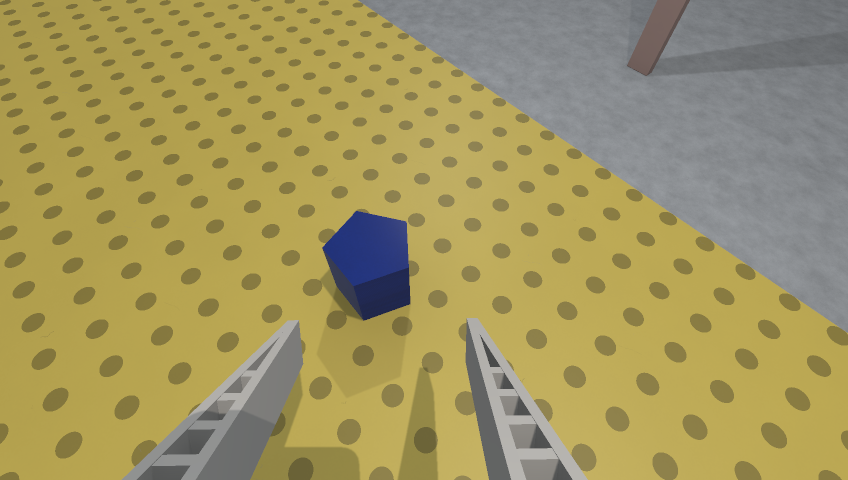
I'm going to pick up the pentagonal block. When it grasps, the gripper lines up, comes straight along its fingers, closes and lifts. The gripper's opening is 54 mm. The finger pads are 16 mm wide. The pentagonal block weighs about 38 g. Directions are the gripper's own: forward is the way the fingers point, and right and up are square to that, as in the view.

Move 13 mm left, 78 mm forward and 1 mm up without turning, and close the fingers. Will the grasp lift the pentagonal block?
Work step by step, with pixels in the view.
Open fingertips: (317, 261) and (422, 260)
Their height above the table: 14 mm
Way in: clear.
The fingers overlap it by 36 mm from their tips.
Width at the pads: 38 mm
Once gripped, the pads press on it head-on.
Weight: about 38 g
Center of mass: (373, 266)
The pads can hold that.
Answer: Yes.

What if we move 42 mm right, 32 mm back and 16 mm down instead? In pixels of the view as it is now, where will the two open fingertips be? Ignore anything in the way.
(432, 455) and (636, 452)
